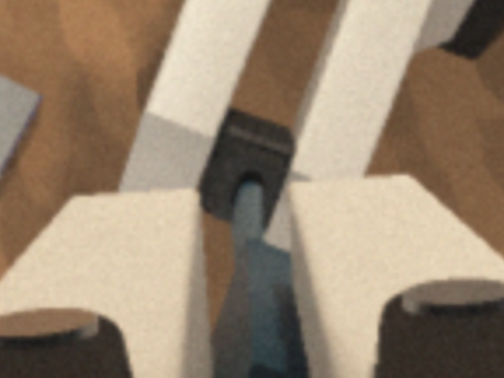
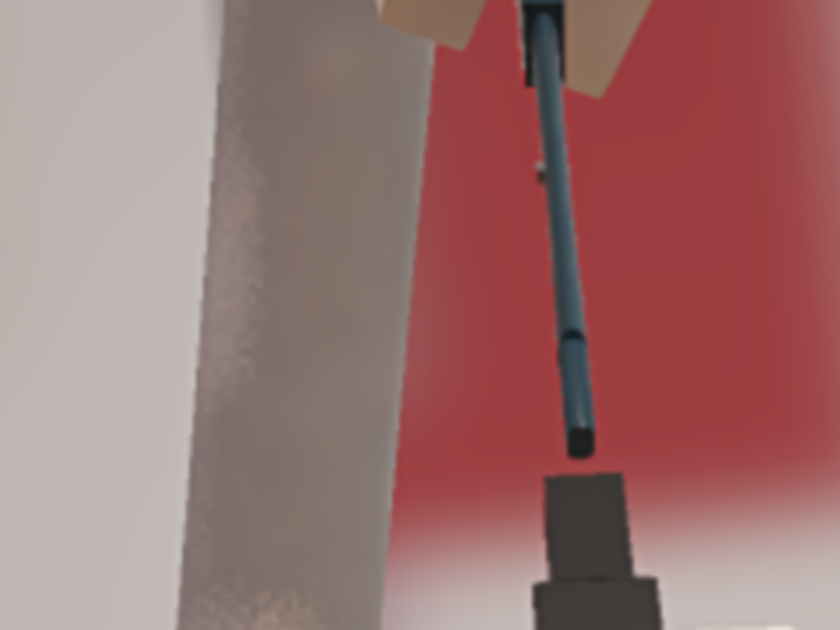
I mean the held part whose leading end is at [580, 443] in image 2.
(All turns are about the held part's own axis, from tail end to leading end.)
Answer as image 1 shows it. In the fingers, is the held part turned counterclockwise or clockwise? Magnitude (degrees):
clockwise, 23°

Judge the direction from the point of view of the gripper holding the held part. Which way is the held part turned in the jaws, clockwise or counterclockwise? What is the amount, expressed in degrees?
clockwise, 23°

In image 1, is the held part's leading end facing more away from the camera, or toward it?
away

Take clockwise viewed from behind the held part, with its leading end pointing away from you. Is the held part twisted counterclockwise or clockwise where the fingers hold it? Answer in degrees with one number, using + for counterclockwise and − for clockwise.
-23
